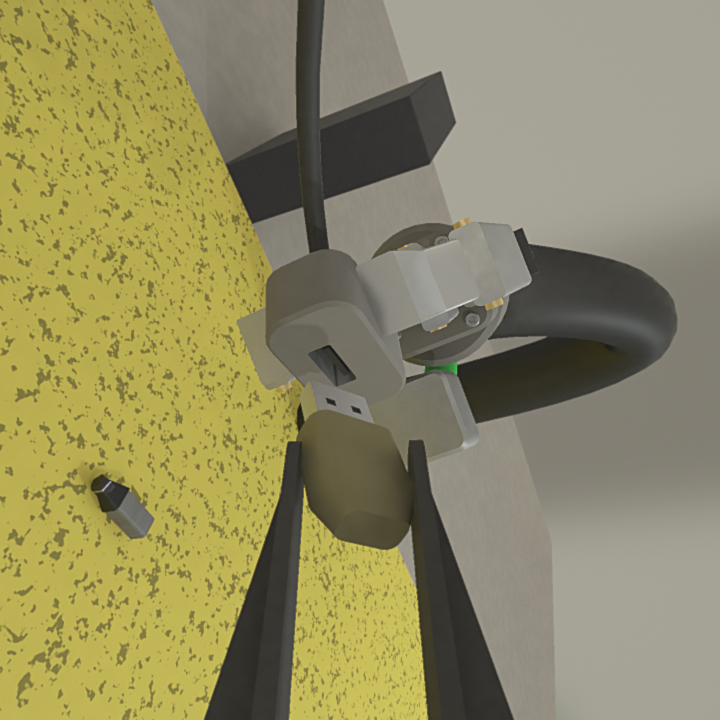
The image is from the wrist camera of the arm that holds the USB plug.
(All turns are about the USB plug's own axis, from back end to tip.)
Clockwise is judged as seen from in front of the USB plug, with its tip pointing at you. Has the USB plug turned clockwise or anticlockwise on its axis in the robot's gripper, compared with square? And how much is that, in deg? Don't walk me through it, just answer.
Anticlockwise, 30°

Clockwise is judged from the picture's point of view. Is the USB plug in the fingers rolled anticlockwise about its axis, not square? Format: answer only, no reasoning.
No

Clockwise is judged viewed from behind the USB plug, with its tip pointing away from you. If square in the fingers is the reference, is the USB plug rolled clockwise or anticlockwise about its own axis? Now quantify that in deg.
Clockwise, 30°
